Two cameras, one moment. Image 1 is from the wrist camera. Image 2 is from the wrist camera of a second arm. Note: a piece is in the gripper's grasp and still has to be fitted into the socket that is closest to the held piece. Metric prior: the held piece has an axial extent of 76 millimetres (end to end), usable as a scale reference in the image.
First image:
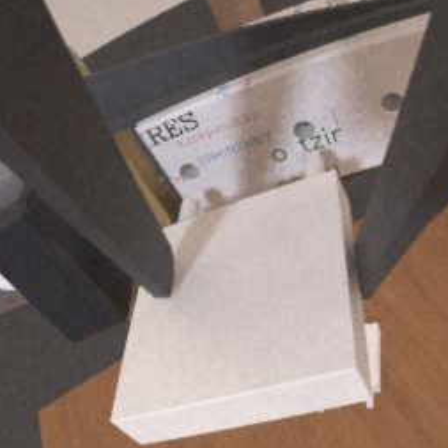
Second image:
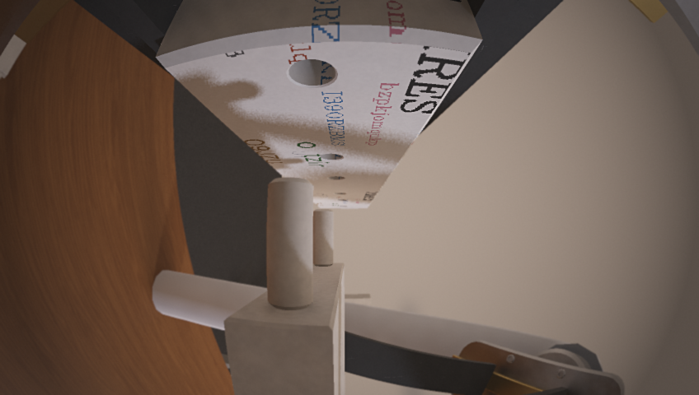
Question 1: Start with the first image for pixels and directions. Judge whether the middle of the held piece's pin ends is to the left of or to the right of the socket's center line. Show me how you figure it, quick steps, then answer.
Leading end at (250,182), socket at (245,151)
Gap along the axis ≈ 14.4 mm
Pushed straight in, it lands at (252,155)
Its miss has a component of 7.9 px right
Scale that way ≈ 3.25 px/mm
Offset = 7.9 / 3.25 = 2.4 mm
Answer: right
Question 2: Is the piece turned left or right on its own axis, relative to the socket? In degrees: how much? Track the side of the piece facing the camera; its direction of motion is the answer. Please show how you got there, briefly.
Across its leading end, its midline runs from (183,206) to (323,157)
Matched to the socket, that would run from (183,206) to (323,157)
So it's rolled about 0°
Answer: 0°
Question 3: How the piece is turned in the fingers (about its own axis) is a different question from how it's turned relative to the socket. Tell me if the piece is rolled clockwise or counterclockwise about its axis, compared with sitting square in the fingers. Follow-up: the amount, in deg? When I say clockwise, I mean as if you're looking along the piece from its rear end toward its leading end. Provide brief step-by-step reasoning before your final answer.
Across its leading end, its midline runs from (183,206) to (323,157)
Square in the fingers, that would run from (174,183) to (327,182)
So it's rolled about 23° counterclockwise
Answer: counterclockwise, 23°
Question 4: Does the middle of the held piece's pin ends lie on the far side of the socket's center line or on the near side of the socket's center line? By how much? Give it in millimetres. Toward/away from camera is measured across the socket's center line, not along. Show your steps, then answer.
The first image: leading end at (250,182), socket at (245,151)
The second image: leading end at (313,200), socket at (324,129)
Let g be the gap along the axis, d the offset away from the first image's camera, and s the offset to the right in the first image
s ≈ 2.4 mm
In the first image it looks 8.7 mm out along the axis: 0.54 g + 0.84 d - 0.01 s = 8.7
In the second image it looks 14.0 mm out along the axis: 0.92 g - 0.16 d + 0.36 s = 14.0
Solving: g = 14.5 mm, d = 1.1 mm
Answer: far side, 1.1 mm
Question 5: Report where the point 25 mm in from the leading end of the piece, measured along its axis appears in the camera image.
(245,239)
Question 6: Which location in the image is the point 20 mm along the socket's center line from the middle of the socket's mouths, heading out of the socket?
(241,189)
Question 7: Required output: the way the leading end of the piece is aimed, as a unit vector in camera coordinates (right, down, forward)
[0.01, -0.79, 0.61]
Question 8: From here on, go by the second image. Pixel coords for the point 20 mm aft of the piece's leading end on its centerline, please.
(313,300)
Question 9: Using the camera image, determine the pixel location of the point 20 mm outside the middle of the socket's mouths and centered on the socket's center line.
(322,228)
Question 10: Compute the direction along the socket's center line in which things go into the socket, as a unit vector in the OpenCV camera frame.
[0.00, -0.99, 0.14]
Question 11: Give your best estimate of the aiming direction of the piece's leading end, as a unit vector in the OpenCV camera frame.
[0.00, -0.99, 0.14]
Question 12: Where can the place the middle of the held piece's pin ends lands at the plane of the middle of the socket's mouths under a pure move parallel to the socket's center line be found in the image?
(315,133)
